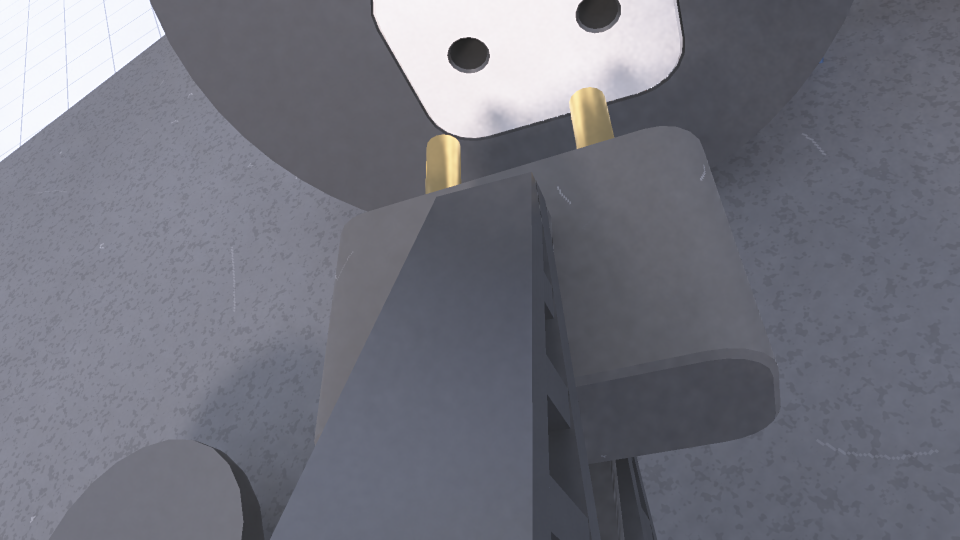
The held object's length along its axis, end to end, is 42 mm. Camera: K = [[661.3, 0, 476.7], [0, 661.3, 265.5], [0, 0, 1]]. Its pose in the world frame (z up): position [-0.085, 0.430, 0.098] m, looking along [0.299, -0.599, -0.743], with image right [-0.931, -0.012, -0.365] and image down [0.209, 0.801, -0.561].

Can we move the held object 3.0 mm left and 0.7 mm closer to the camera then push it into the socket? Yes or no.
No. That move goes the wrong way. Swing the held object's back end 2 degrees left, pivoting on its tip. Shift the held object 3.0 mm right and 0.7 mm closer to the camera. Then guide it straight in.
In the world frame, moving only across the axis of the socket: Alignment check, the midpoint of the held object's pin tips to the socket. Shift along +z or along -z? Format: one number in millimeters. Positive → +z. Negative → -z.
-0.1
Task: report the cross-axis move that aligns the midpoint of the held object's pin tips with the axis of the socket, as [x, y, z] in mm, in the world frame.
[-3.1, 0.0, -0.1]
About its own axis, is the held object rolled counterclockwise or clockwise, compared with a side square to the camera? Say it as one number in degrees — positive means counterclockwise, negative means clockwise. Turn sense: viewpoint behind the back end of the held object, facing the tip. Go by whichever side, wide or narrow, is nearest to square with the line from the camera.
+15
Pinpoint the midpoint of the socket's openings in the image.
(531, 35)
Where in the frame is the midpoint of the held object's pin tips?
(512, 122)
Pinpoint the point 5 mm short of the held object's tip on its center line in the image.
(515, 150)
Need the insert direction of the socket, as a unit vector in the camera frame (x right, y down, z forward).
[0.01, -0.80, 0.60]
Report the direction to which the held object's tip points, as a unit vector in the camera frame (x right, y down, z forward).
[-0.03, -0.79, 0.61]
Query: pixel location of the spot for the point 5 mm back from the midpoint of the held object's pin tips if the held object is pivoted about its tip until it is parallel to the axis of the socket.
(513, 150)
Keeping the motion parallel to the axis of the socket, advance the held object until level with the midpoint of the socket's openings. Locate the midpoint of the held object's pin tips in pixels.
(510, 41)
